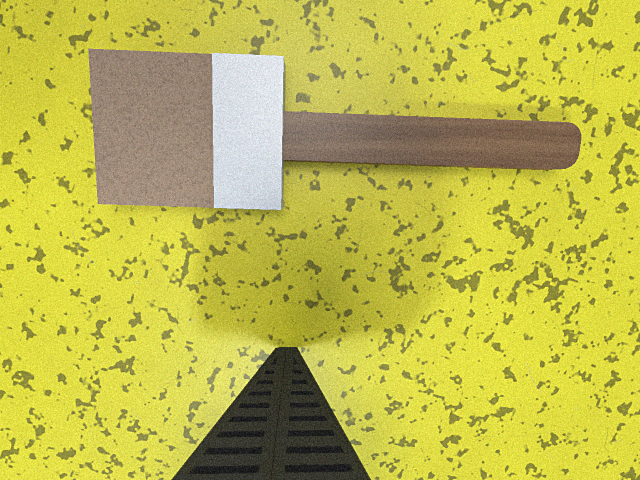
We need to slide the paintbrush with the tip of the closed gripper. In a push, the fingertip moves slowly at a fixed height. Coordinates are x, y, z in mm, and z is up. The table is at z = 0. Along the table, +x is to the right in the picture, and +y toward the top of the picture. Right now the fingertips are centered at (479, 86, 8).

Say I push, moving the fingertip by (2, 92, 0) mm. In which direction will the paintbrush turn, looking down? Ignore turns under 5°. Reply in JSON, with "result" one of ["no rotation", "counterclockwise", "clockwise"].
{"result": "no rotation"}

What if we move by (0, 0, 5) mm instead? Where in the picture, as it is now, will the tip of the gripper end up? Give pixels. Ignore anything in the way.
(285, 360)
